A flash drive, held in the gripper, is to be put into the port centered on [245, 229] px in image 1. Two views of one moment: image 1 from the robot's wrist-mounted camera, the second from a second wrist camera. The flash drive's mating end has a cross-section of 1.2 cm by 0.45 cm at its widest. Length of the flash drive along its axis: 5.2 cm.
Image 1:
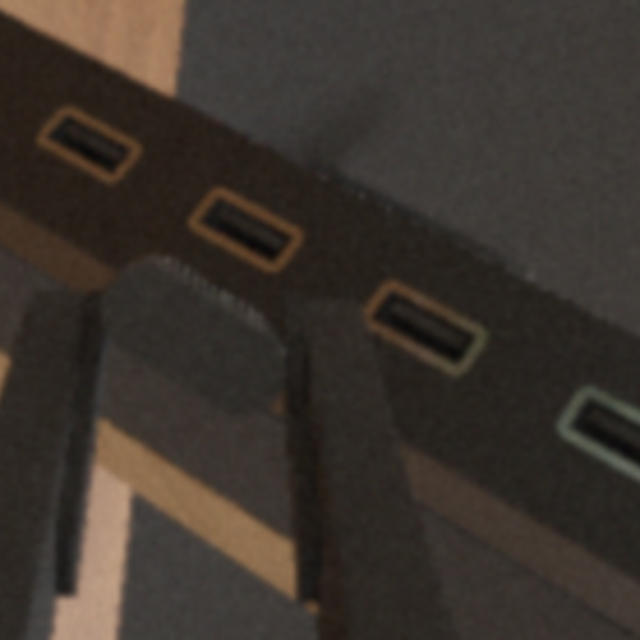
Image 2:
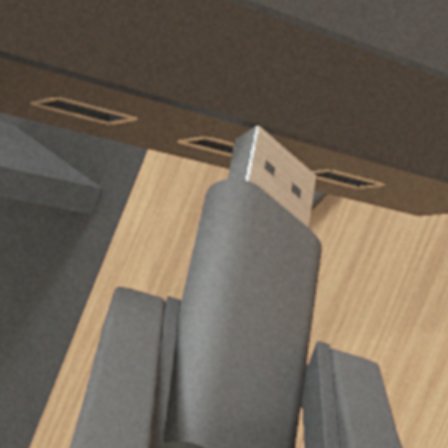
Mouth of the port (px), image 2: (225, 147)

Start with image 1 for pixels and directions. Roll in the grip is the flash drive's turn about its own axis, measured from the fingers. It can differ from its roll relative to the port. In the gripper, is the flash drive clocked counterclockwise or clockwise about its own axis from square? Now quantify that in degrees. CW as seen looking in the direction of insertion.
Clockwise, 30 deg
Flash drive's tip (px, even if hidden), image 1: (195, 310)
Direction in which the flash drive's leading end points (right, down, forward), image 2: [0.15, -0.67, 0.73]

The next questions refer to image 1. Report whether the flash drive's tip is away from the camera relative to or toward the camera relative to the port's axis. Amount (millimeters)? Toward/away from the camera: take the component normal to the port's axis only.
Toward, 10.4 mm

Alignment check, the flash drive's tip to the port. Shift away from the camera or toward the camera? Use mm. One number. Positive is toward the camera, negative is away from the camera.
-10.4
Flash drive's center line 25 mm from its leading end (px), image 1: (194, 322)
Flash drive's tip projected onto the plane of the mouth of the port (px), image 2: (277, 133)
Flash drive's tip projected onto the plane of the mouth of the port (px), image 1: (200, 323)
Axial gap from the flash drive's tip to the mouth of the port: 3.3 mm
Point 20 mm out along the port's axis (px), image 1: (216, 140)

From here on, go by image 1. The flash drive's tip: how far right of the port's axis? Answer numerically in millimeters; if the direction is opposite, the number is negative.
-9.2

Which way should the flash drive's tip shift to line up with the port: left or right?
Right

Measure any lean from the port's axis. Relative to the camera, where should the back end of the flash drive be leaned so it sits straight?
Away from the camera
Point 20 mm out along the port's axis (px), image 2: (216, 283)
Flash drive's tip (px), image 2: (276, 156)

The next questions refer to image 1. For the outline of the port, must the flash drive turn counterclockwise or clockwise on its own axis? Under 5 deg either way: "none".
none

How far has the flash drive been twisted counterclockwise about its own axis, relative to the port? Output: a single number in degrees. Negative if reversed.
2
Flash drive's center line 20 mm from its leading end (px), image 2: (256, 266)
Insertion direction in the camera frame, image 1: [0.20, 0.62, 0.76]
